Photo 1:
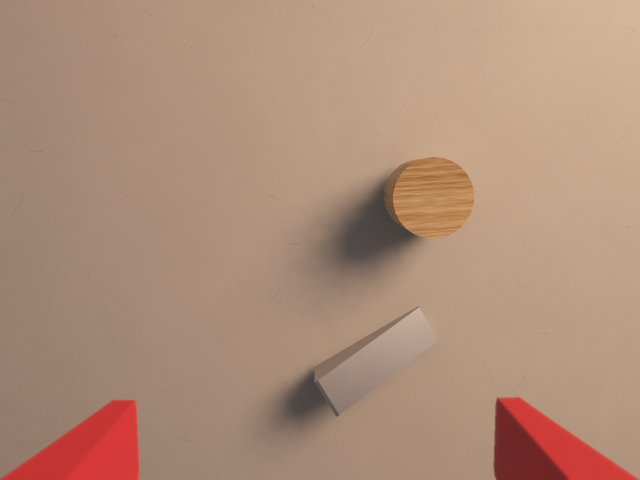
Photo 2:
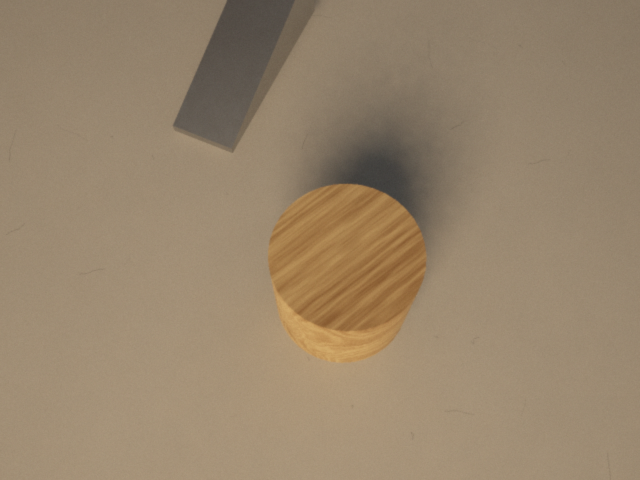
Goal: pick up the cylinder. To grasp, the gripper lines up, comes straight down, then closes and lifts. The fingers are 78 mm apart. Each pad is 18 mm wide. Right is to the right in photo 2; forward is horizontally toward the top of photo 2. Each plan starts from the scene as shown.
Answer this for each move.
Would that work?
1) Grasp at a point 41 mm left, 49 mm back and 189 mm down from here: No
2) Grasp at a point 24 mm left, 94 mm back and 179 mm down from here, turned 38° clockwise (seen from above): No
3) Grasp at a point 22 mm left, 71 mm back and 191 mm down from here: Yes
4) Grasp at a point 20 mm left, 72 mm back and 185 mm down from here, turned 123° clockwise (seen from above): Yes
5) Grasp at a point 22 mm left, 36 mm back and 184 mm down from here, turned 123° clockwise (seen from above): No
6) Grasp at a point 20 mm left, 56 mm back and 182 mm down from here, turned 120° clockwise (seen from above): Yes
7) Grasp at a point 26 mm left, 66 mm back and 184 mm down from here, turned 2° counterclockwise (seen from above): Yes
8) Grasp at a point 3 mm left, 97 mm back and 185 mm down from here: No
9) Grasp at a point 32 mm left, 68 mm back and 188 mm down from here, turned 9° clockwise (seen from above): Yes
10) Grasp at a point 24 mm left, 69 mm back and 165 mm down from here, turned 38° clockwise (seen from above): No
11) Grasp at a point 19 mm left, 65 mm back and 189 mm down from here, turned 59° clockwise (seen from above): Yes
